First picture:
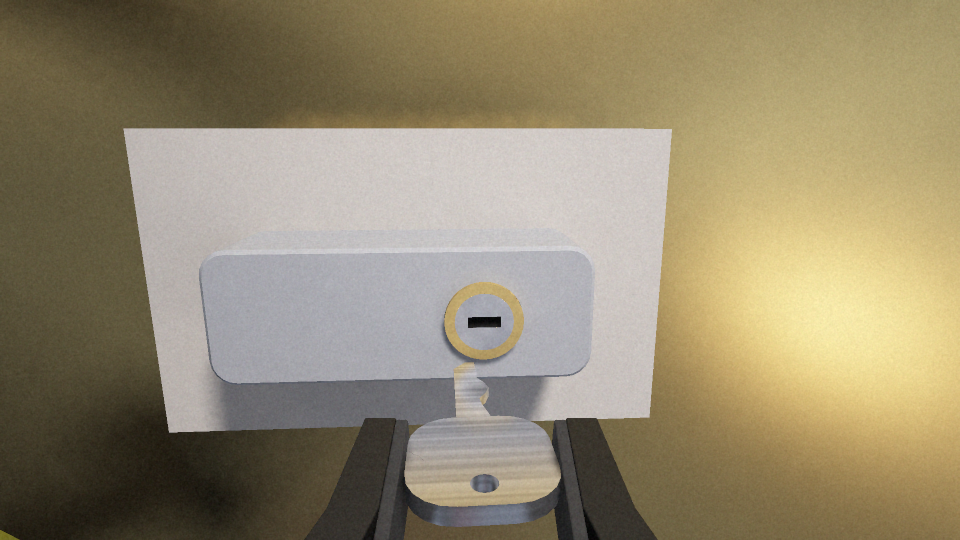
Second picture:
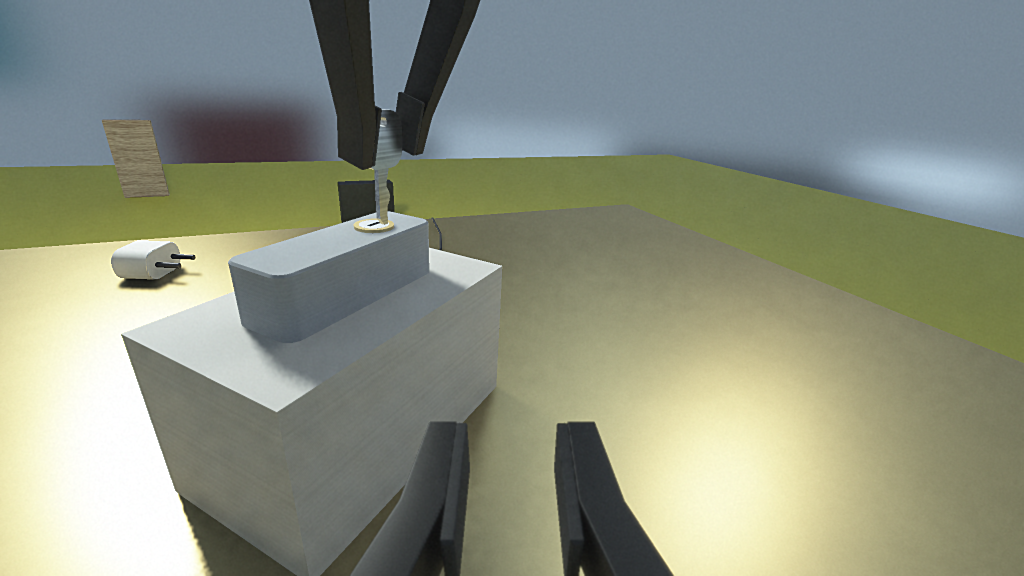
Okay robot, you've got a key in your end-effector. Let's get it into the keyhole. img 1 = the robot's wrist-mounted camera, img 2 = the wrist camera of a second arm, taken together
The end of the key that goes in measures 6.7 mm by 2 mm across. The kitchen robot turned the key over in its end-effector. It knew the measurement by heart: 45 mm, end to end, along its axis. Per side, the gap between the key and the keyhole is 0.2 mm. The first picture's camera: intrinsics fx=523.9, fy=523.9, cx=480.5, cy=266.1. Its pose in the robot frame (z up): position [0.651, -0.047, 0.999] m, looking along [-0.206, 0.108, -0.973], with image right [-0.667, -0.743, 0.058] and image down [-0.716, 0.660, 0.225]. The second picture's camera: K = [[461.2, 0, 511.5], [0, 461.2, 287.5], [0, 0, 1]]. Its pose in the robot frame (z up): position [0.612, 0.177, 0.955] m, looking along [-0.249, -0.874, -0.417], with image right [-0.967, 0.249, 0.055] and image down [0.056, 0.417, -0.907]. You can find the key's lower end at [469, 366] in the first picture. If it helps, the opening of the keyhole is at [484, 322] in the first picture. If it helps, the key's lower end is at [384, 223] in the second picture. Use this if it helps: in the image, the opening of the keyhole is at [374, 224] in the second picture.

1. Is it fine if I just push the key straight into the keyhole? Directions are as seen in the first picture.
Not yet. Shift the key 5 mm right and 9 mm to the near side. Then guide it straight in.
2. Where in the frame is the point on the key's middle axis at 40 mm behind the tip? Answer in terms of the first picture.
[484, 488]
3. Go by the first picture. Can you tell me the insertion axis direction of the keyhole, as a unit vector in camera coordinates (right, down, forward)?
[-0.06, -0.22, 0.97]
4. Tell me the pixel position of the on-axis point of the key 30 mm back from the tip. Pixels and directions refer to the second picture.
[381, 150]
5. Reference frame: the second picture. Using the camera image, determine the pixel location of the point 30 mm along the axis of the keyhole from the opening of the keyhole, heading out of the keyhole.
[369, 154]
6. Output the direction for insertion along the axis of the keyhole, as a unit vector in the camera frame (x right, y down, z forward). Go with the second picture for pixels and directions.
[-0.06, 0.91, 0.42]
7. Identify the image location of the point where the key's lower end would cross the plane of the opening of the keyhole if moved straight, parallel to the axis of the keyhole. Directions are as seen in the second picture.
[384, 229]
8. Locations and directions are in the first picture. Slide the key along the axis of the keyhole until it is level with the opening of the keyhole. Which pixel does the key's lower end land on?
[468, 361]
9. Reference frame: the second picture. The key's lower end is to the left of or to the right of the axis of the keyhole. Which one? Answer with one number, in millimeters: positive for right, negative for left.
4
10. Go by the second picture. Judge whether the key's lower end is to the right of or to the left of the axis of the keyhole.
Right
